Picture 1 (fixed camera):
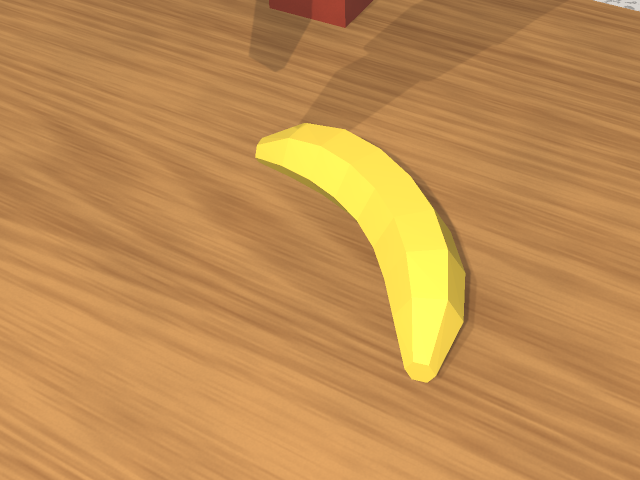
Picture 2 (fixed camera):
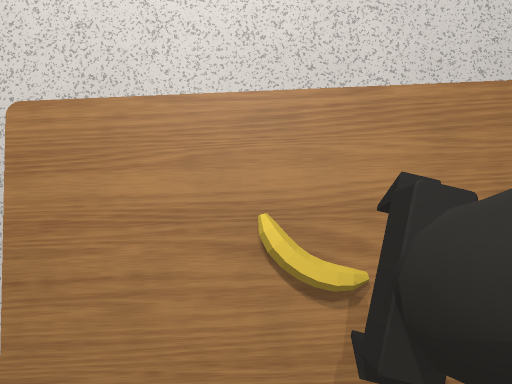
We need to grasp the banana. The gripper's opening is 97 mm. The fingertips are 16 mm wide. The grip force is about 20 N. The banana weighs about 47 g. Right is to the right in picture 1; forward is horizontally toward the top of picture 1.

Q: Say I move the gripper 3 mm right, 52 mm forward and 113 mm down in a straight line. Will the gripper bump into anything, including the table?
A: Yes
